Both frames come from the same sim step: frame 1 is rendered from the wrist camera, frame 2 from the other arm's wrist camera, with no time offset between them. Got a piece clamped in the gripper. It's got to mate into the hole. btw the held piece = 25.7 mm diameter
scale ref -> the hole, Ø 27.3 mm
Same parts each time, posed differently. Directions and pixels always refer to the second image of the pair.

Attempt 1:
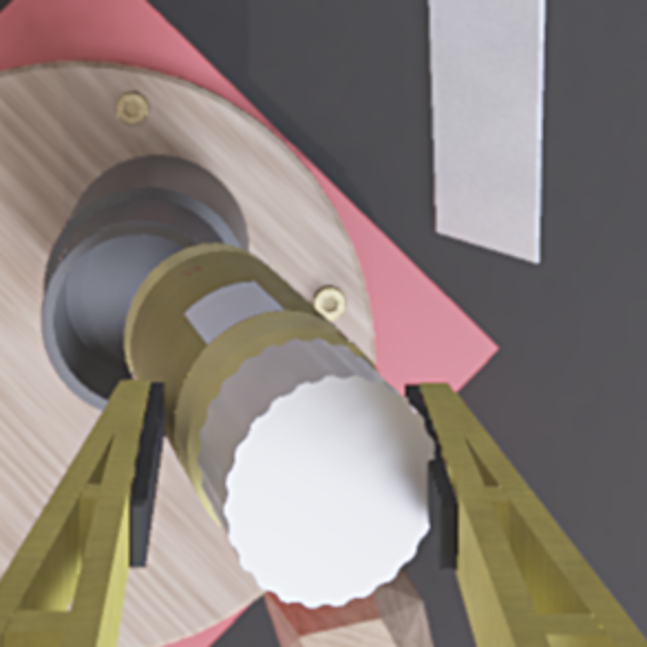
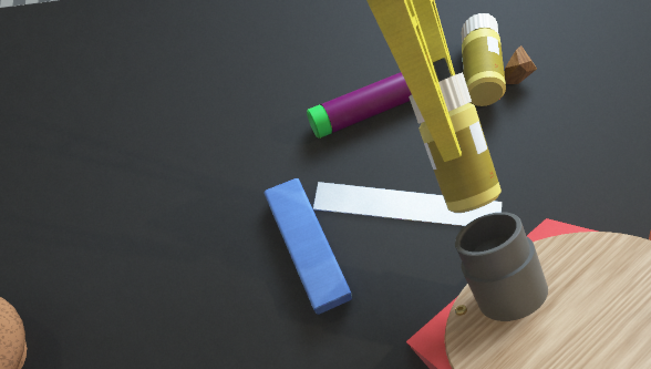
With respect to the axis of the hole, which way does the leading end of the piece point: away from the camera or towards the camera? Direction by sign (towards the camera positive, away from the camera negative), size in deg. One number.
16
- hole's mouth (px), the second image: [486, 232]
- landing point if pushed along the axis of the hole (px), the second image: [482, 220]

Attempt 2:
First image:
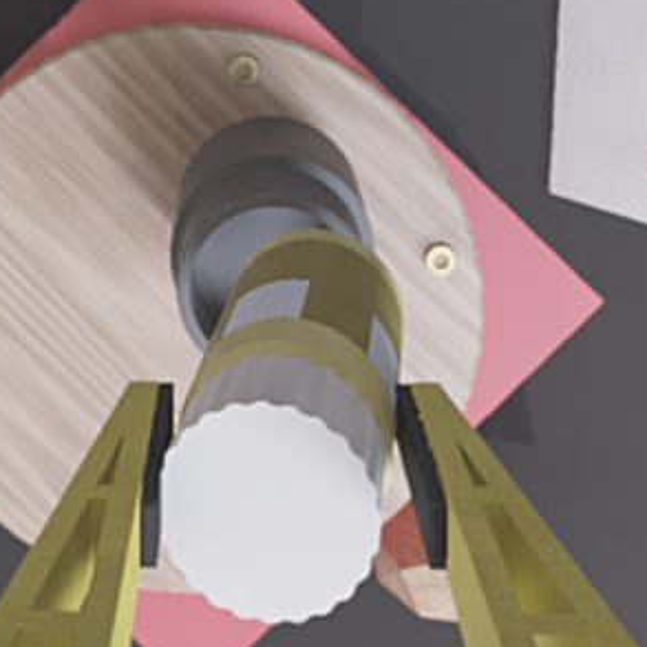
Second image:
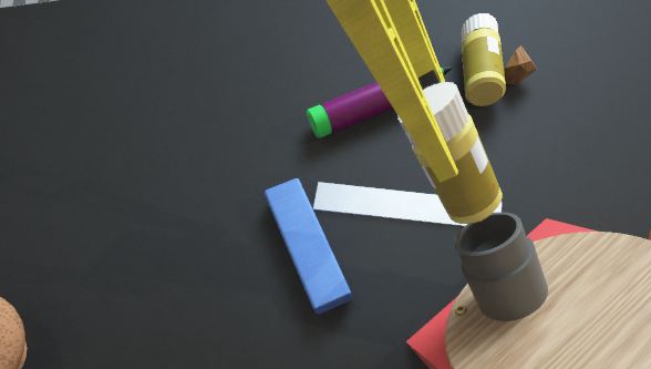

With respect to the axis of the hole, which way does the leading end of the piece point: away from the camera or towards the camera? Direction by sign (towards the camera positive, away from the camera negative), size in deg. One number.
-9

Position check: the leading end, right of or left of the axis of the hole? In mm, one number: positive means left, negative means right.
0.3
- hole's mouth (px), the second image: [486, 232]
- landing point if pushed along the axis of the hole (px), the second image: [483, 225]

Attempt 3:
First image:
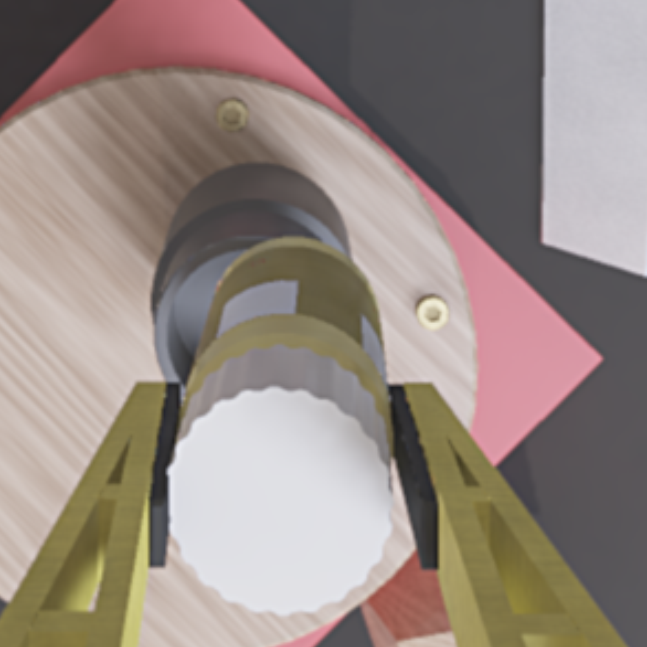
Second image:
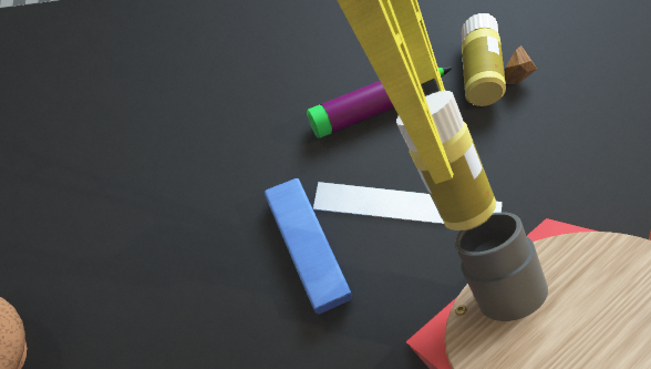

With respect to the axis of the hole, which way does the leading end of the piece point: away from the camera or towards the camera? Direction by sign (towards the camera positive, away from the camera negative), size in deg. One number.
-2

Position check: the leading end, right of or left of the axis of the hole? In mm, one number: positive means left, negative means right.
3.7
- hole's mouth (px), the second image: [486, 232]
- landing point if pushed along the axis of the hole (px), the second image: [475, 227]

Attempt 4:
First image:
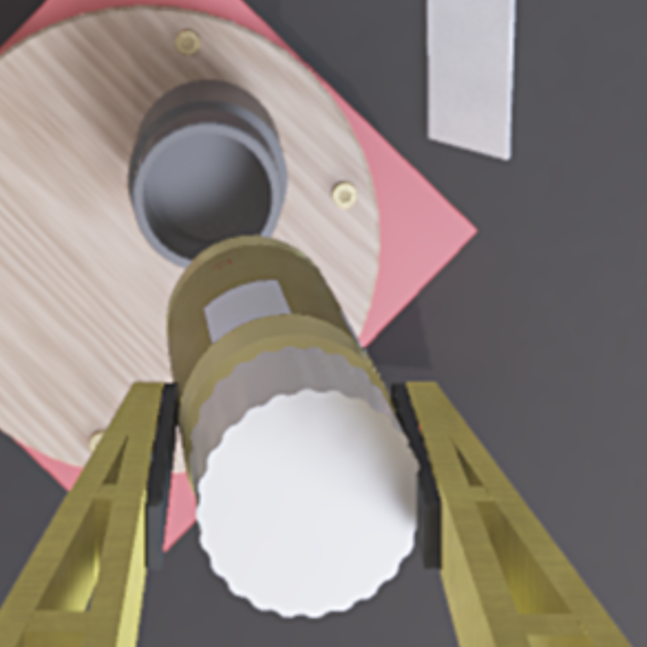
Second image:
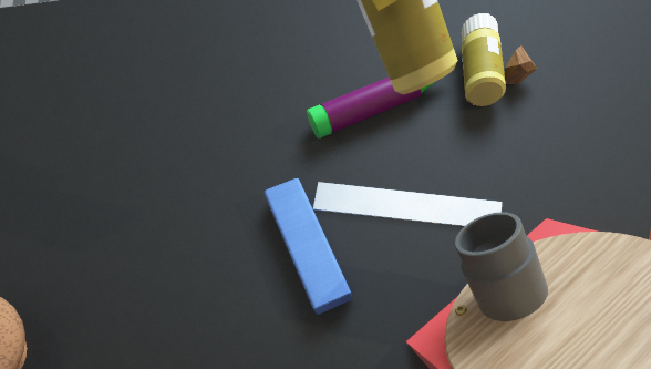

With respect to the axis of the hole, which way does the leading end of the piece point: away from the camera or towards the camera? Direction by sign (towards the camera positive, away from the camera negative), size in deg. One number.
5
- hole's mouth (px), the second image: [486, 232]
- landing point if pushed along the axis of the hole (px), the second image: [485, 225]

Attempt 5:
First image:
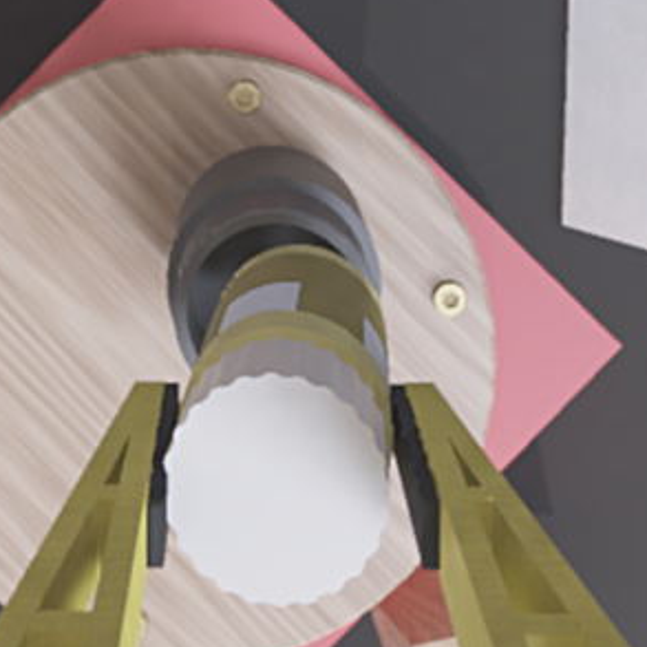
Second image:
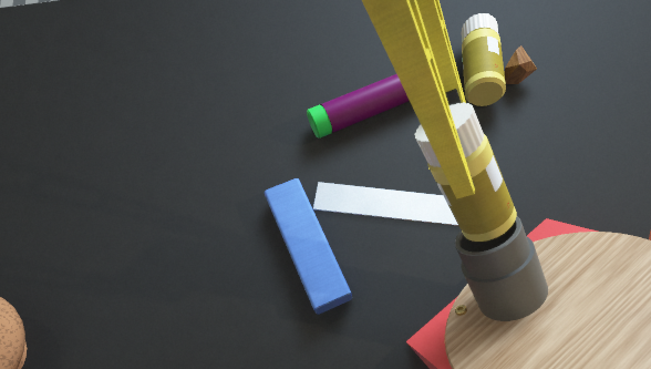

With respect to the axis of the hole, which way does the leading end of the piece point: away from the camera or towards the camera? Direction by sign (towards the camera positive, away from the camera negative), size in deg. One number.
-5

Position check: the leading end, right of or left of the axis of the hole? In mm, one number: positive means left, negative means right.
-2.6
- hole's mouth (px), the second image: [486, 232]
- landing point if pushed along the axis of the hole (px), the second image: [490, 226]

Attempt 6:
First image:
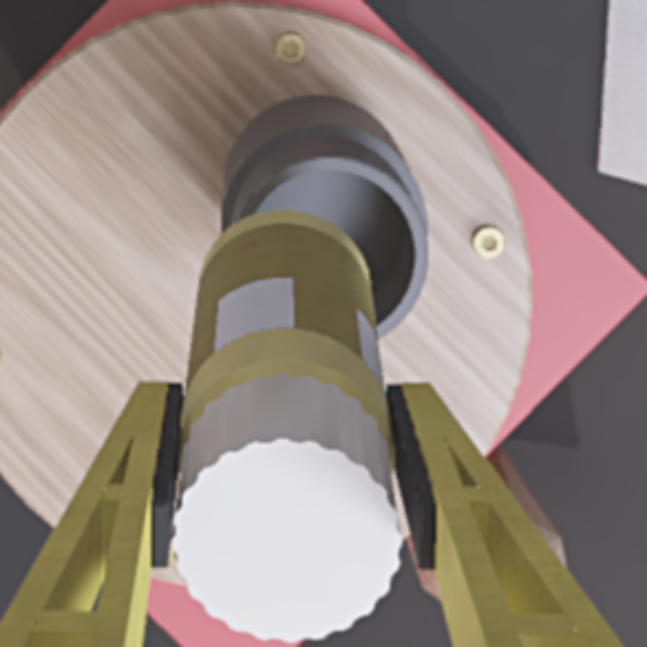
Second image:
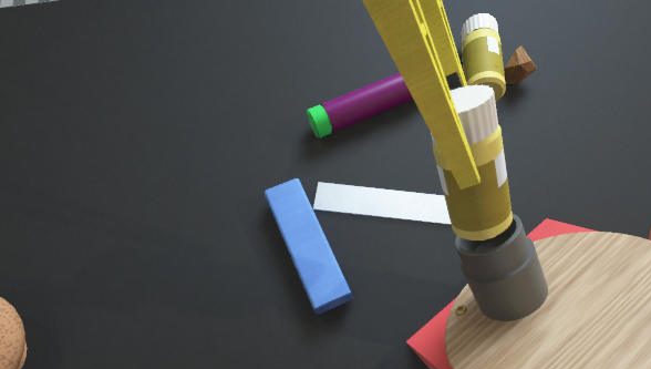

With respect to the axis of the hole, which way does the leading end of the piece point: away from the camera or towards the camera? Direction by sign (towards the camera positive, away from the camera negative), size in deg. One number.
-4
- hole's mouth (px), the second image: [486, 232]
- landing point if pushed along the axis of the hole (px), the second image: [489, 241]
